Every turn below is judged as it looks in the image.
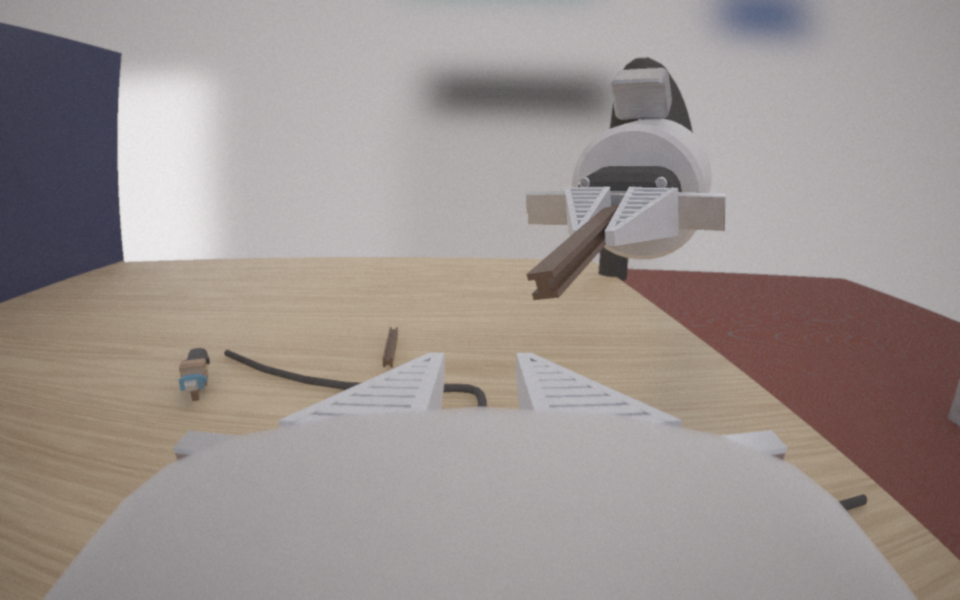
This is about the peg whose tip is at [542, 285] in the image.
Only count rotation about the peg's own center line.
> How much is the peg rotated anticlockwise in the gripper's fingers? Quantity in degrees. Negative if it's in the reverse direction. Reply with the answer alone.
11
